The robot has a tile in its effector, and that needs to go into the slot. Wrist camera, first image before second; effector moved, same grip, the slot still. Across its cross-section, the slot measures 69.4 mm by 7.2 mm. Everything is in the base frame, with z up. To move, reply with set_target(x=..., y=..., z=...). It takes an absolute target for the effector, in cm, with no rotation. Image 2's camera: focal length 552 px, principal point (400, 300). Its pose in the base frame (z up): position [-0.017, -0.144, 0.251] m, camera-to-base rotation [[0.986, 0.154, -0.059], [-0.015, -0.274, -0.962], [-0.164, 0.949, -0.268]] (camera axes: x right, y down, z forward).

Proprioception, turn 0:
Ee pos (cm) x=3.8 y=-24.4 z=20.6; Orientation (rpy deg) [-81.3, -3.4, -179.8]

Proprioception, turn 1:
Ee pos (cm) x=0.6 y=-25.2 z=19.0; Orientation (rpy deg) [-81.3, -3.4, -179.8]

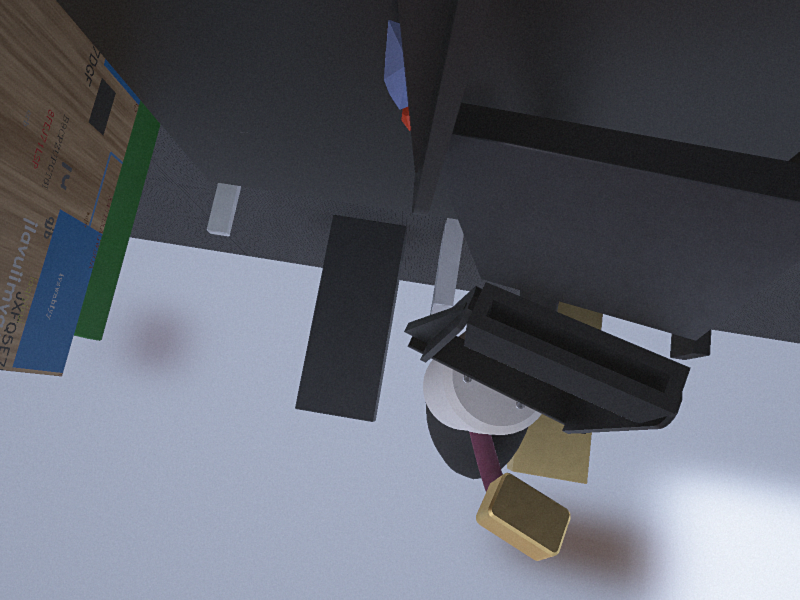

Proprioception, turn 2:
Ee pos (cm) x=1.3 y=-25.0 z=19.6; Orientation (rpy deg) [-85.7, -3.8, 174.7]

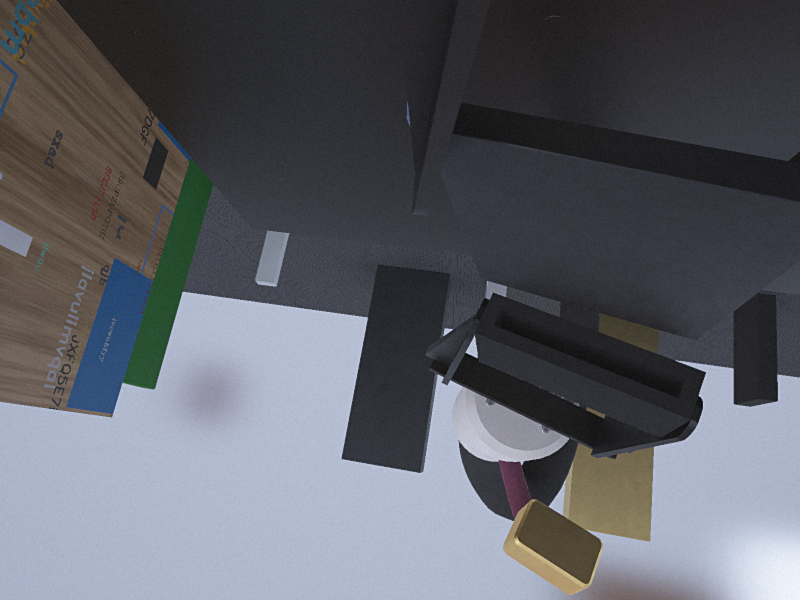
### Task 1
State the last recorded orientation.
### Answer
[-85.7, -3.8, 174.7]

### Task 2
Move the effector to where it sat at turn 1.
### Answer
set_target(x=0.6, y=-25.2, z=19.0)
